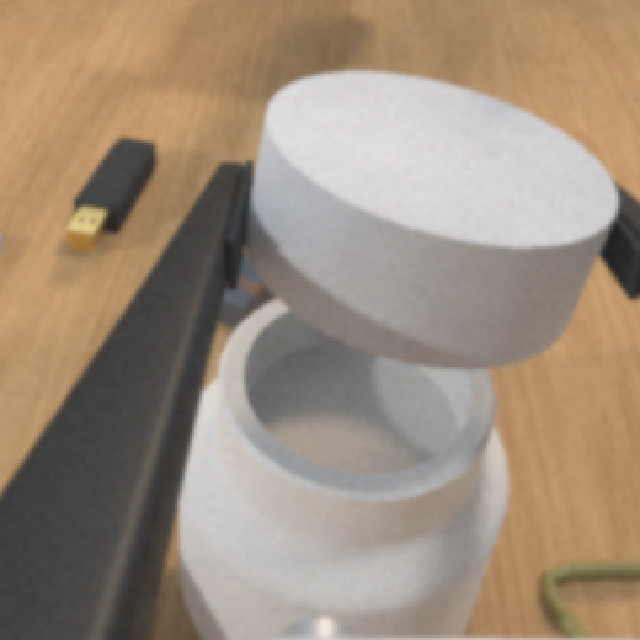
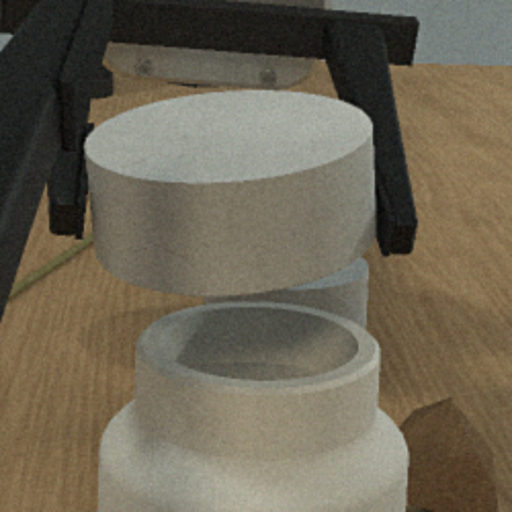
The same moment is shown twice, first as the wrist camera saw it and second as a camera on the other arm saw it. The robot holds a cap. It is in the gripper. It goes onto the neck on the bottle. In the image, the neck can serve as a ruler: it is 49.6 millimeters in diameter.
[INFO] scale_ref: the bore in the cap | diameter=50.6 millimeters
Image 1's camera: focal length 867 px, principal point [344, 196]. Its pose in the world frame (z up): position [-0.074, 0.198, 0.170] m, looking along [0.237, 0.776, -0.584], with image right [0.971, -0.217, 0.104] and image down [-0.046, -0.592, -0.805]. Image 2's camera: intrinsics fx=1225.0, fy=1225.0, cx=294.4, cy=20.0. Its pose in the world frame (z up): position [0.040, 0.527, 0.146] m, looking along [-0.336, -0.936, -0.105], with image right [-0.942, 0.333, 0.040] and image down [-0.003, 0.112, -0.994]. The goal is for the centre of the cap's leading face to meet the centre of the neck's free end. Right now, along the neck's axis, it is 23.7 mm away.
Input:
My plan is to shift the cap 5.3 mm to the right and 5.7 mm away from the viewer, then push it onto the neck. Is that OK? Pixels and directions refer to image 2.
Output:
Not yet. Swing the cap's upper end 5° to the right and 7° away from the viewer, pivoting on its leading end. Then make that move, and push it straight on.
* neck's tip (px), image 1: [358, 376]
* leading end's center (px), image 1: [409, 257]
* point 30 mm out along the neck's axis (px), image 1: [380, 245]
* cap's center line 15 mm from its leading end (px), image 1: [432, 180]
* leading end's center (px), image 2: [236, 234]
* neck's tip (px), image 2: [258, 340]
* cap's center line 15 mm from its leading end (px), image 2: [231, 162]
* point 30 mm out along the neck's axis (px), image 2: [264, 196]
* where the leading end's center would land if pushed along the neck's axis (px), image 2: [231, 350]
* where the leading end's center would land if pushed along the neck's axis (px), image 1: [389, 357]
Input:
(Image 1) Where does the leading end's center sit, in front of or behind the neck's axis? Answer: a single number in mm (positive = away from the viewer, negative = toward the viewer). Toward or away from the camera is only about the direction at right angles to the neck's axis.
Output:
6.0
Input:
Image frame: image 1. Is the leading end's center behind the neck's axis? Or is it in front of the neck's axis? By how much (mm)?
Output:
6.0 mm behind
